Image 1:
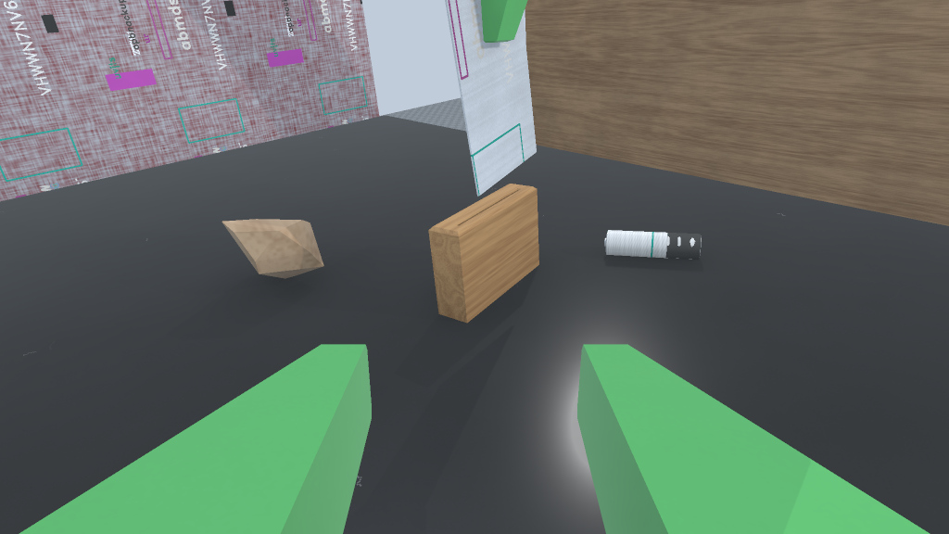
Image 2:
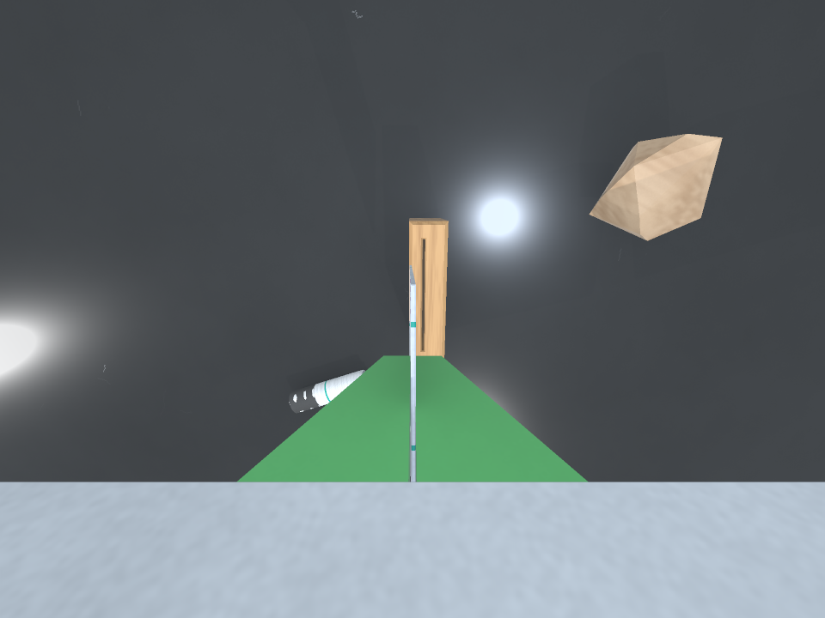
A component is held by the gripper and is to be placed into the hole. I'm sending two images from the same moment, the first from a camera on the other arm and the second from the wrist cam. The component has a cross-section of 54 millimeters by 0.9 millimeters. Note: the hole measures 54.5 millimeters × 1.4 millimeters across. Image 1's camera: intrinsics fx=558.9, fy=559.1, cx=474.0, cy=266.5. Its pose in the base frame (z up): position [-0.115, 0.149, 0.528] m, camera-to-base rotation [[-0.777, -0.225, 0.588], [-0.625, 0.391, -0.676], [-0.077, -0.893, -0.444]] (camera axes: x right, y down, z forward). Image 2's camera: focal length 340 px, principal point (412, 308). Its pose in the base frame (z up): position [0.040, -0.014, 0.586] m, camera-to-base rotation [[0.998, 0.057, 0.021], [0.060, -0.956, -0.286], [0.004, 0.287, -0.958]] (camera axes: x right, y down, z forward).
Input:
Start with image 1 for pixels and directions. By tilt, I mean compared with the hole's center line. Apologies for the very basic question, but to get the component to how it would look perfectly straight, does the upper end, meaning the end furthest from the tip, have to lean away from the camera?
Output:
Yes
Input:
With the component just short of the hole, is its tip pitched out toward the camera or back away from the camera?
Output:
Back away from the camera
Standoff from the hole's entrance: 14.7 mm
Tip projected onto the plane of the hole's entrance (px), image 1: (510, 201)
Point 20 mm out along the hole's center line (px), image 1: (487, 166)
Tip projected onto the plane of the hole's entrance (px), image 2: (410, 316)
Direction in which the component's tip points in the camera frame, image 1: [0.15, 0.84, 0.52]
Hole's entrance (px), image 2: (423, 297)
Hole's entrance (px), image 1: (490, 205)
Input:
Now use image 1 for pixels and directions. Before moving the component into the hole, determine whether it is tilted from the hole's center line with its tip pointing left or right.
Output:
Right
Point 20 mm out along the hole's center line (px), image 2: (424, 310)
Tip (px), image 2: (410, 326)
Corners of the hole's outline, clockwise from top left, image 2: (422, 241), (425, 241), (424, 349), (421, 349)
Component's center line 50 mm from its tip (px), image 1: (495, 68)
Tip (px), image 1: (508, 172)
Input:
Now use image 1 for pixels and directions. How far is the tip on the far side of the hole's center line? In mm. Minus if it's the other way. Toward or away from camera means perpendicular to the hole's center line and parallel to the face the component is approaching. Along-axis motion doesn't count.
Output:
4.4
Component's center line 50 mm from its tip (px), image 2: (411, 364)
